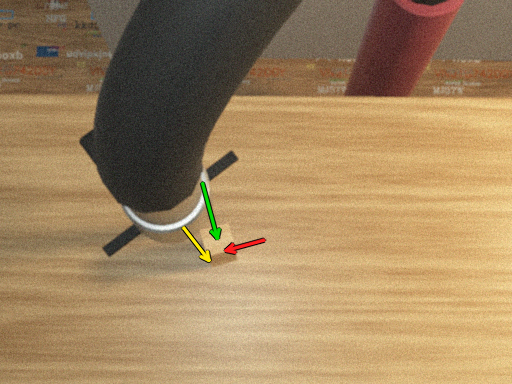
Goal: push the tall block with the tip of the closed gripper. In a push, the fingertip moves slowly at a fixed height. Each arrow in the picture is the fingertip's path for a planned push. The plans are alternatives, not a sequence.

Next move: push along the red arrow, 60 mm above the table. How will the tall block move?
It starts to tip over.

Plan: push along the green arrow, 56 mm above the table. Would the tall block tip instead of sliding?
Yes.
